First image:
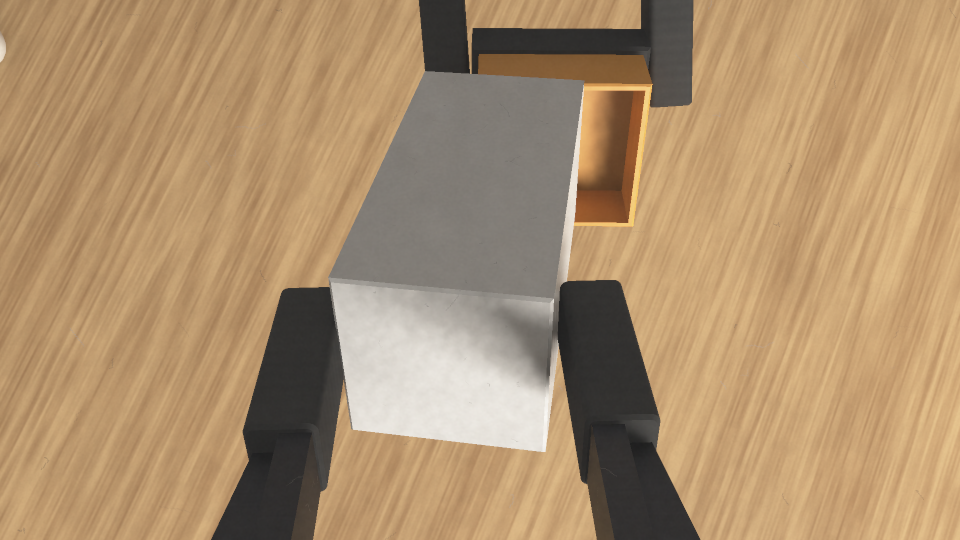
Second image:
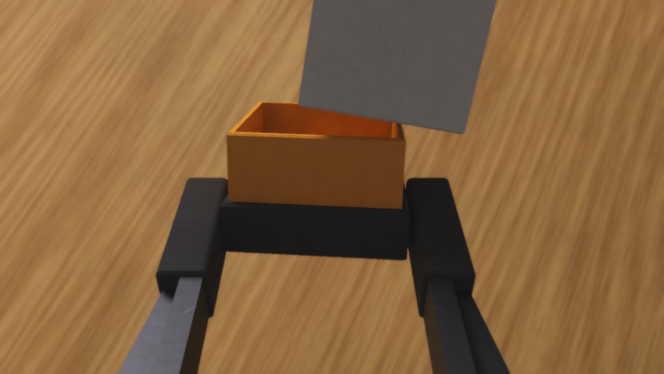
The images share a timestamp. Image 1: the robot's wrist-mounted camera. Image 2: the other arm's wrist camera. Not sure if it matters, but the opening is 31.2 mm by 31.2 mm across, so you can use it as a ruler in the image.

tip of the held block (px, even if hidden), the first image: [503, 144]
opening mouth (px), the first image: [559, 159]
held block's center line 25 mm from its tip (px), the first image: [484, 216]
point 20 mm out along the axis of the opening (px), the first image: [566, 215]
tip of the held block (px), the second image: [378, 105]
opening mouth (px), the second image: [322, 118]
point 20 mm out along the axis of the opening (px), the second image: [324, 20]
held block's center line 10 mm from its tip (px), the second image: [388, 55]
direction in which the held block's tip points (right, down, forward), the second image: [-0.16, 0.94, 0.31]
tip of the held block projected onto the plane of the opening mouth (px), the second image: [377, 125]
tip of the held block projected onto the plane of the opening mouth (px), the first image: [503, 134]
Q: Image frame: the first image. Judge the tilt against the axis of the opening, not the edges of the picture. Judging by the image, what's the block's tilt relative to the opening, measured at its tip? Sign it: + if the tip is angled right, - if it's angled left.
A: 8°
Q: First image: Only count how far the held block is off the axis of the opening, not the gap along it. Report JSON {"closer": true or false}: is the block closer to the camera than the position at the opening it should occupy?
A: {"closer": true}
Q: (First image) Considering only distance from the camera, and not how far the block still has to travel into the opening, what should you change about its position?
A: Move it farther from the camera
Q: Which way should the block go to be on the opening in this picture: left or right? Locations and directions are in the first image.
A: right
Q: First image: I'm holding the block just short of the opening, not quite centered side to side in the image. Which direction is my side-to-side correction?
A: Rightward.
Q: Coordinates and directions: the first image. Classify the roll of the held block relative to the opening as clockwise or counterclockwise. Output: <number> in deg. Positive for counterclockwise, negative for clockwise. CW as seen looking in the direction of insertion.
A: 1
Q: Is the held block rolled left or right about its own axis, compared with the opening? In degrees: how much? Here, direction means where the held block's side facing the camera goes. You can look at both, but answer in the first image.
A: 1 degree left
